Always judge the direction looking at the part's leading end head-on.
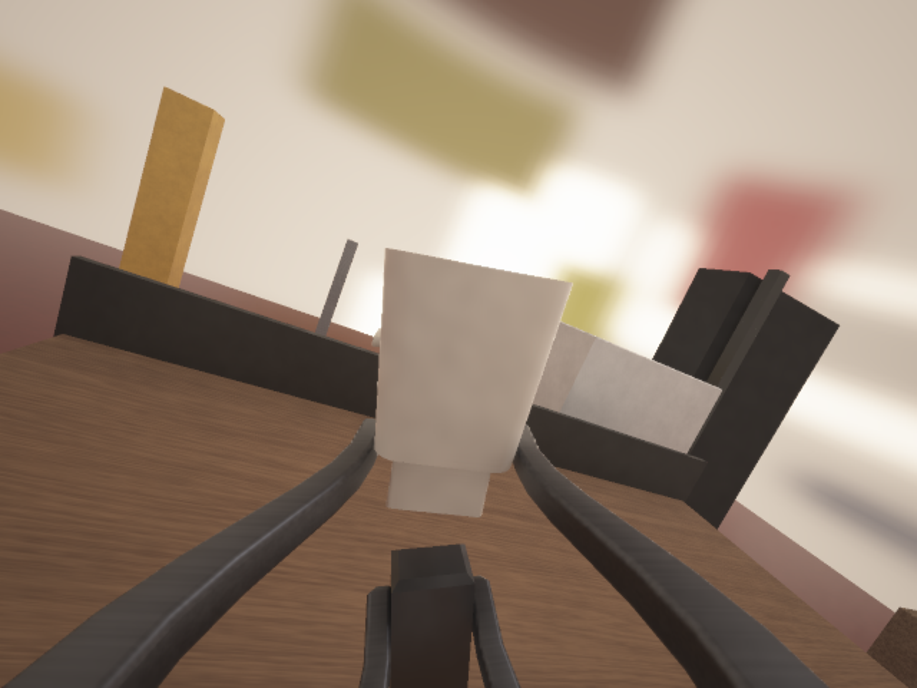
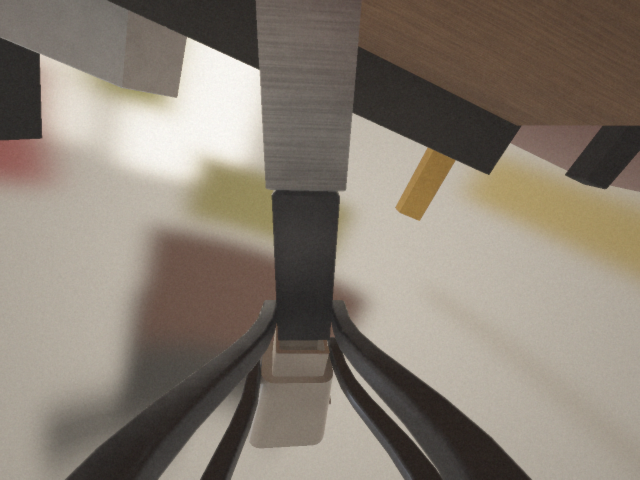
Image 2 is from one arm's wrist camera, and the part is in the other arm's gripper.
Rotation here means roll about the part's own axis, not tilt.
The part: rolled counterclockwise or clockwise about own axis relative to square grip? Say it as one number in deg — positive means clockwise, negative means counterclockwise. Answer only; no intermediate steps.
+4
